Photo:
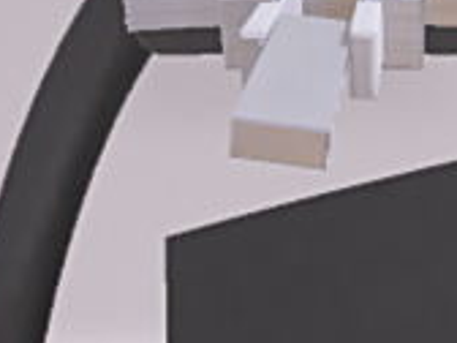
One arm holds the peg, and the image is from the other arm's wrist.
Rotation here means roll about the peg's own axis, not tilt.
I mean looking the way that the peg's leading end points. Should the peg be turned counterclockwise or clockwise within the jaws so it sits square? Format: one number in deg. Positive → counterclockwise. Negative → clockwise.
-8.4

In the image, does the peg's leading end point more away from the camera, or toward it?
Toward

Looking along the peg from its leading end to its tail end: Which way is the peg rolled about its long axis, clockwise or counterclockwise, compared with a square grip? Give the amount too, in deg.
Clockwise, 8.4 degrees
